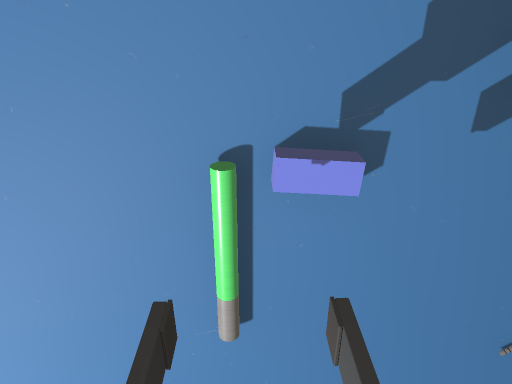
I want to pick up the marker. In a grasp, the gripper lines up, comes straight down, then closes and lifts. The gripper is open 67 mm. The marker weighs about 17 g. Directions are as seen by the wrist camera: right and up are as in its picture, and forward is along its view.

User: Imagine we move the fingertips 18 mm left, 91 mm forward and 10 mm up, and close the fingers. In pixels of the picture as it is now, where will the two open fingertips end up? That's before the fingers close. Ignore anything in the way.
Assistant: [178, 258] and [275, 256]

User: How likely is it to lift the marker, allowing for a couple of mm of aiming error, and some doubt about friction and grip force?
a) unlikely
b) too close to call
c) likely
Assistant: c

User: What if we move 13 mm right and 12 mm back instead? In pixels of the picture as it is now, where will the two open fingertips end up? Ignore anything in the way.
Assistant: [200, 329] and [365, 325]

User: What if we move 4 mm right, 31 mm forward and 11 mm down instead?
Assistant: [195, 318] and [322, 315]

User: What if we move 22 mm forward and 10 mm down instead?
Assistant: [185, 323] and [318, 320]

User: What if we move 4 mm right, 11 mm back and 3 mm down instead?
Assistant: [178, 334] and [341, 331]
